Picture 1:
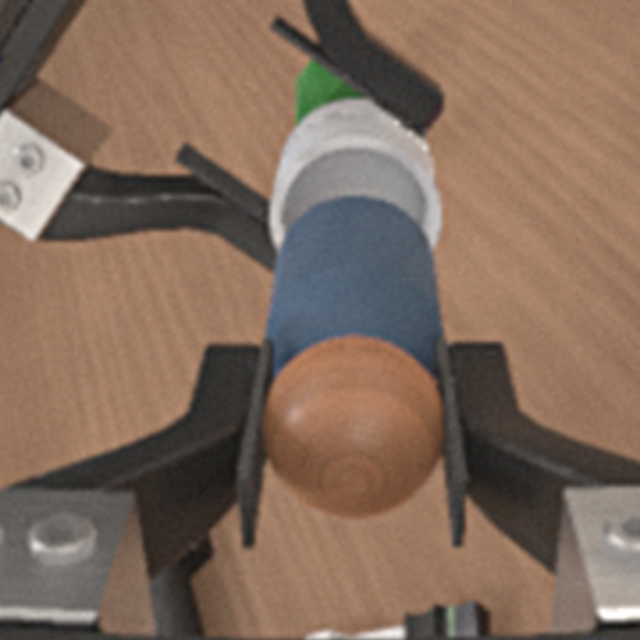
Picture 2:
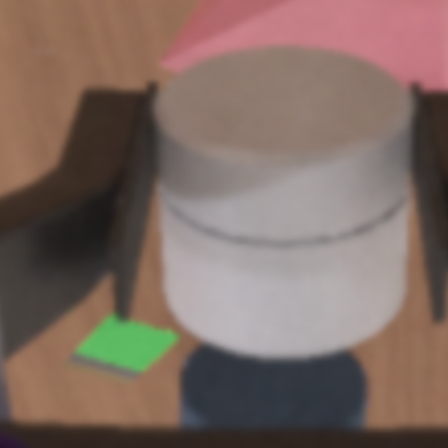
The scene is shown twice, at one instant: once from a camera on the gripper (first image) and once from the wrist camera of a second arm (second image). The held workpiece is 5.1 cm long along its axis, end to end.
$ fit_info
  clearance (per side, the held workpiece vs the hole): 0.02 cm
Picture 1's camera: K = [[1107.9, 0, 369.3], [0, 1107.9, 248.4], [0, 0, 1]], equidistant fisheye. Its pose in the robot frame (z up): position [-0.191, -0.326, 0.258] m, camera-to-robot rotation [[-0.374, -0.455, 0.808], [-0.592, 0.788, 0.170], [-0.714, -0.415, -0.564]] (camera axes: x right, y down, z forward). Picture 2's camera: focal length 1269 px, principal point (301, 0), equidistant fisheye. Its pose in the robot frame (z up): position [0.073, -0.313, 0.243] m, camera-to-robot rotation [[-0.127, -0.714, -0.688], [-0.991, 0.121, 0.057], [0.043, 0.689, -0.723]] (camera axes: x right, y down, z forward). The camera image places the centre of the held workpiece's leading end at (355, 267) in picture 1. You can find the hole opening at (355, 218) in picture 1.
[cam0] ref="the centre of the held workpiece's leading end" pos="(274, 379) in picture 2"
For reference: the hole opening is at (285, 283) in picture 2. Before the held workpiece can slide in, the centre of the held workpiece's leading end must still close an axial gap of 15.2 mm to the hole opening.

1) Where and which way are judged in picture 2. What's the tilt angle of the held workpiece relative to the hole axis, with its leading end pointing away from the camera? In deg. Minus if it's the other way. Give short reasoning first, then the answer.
Leading end at (274, 379)
10 mm back along its center line: (271, 438)
If it were straight, that would be at (274, 440)
The difference has a component of 2.1 px away from the camera
At about 5.25 px/mm, that's 2.1 / 5.25 = 0.4 mm
Its tail end leans asin(0.4 / 10) = 2° that way, so its leading end points towards the camera
Final answer: -2

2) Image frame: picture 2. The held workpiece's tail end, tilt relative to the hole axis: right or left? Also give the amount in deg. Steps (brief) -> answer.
Leading end at (274, 379)
10 mm back along its center line: (271, 438)
If it were straight, that would be at (274, 440)
The difference has a component of 3.9 px left
At about 8.0 px/mm, that's 3.9 / 8.0 = 0.5 mm
Its tail end leans asin(0.5 / 10) = 3° that way, so its leading end points right
Final answer: 3° left

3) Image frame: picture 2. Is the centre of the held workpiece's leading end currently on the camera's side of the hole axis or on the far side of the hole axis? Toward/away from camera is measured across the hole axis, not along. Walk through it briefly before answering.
Picture 2: leading end at (274, 379), hole at (285, 283)
Picture 1: leading end at (355, 267), hole at (355, 218)
Let g be the gap along the axis, d the offset away from picture 2's camera, and s the offset to the right in picture 2
s ≈ -1.4 mm
In picture 2 it looks 11.7 mm out along the axis: 0.82 g - 0.57 d = 11.7
In picture 1 it looks 7.1 mm out along the axis: 0.35 g + 0.56 d - 0.75 s = 7.1
Solving: g = 15.2 mm, d = 1.3 mm
Final answer: Far side

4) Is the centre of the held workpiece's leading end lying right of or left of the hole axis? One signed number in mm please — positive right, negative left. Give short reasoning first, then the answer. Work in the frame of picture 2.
Leading end at (274, 379), hole at (285, 283)
Gap along the axis ≈ 15.2 mm
Pushed straight in, it lands at (272, 277)
Its miss has a component of 12.6 px left
Scale that way ≈ 8.8 px/mm
Offset = 12.6 / 8.8 = 1.4 mm
Final answer: -1.4
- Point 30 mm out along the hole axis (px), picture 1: (353, 297)
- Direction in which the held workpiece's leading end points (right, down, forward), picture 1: [-0.01, -0.43, 0.90]
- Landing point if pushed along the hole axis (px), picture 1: (356, 229)
